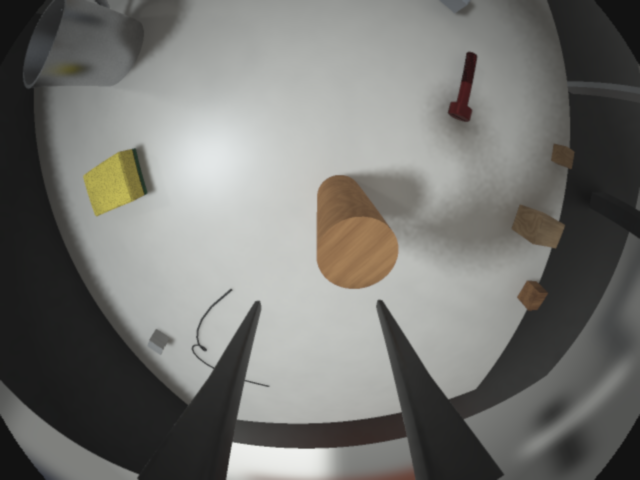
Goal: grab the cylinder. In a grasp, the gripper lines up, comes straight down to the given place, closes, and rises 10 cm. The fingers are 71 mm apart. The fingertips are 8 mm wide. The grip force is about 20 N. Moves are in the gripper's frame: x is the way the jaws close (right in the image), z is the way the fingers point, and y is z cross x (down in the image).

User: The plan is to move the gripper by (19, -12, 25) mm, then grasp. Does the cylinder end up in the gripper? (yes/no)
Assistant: no

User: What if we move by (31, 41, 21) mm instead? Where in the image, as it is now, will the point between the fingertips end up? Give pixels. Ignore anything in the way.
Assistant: (358, 323)

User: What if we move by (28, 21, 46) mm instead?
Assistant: (352, 284)

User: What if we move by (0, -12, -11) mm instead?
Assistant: (318, 303)

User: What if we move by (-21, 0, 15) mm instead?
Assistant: (286, 289)

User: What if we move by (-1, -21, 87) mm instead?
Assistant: (316, 218)

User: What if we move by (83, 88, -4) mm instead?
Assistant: (412, 371)

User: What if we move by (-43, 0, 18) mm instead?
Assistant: (256, 285)

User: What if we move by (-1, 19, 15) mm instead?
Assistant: (317, 310)
